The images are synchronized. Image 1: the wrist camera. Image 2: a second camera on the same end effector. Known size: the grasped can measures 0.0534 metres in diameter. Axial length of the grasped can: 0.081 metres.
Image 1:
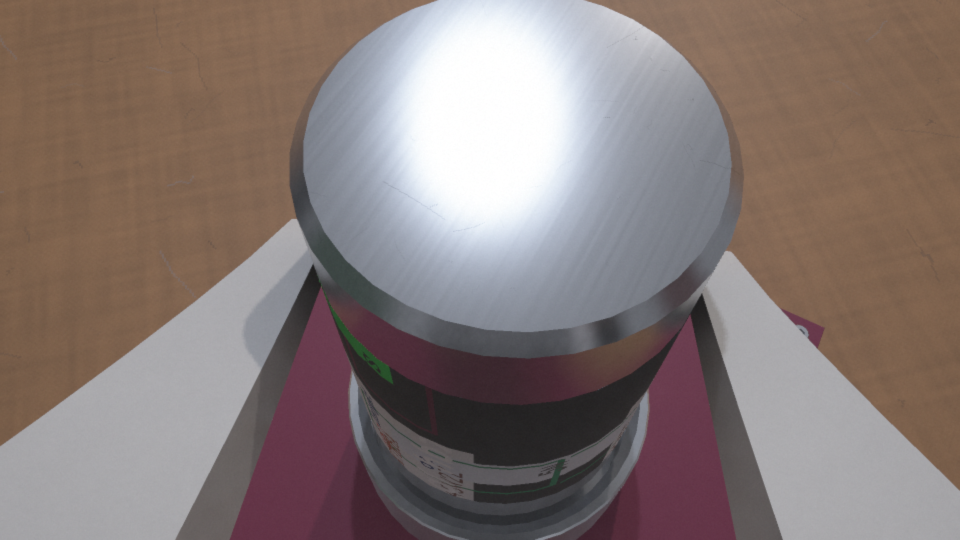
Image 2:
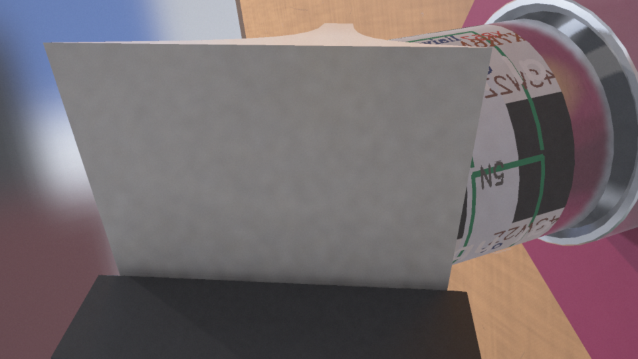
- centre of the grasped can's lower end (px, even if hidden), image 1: [497, 385]
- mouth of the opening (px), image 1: [498, 387]
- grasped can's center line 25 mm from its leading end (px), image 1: [501, 335]
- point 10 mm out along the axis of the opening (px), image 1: [500, 369]
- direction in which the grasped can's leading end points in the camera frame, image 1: [0.00, 0.49, 0.87]
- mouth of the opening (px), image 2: [533, 125]
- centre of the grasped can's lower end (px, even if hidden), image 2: [528, 127]
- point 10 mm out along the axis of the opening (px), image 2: [500, 132]
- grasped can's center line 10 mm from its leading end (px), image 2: [495, 134]
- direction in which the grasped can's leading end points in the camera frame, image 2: [0.93, -0.22, 0.29]
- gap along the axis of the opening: 1.5 mm
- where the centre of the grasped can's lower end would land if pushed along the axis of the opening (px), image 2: [533, 126]
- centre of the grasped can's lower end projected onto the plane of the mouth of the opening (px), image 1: [497, 387]
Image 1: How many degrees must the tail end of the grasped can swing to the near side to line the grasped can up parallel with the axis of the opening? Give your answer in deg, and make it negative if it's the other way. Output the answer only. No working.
0
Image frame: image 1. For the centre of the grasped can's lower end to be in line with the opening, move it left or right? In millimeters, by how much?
0.3 mm right
